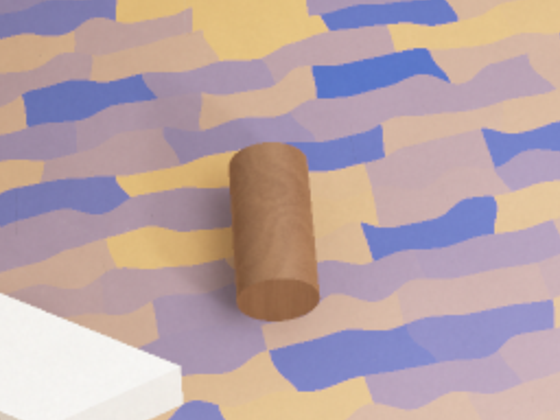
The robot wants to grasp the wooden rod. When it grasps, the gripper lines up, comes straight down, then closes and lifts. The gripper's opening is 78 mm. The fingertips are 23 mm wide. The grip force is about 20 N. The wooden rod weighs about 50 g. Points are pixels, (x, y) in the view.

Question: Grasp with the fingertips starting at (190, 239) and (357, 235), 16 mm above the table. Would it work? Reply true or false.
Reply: true
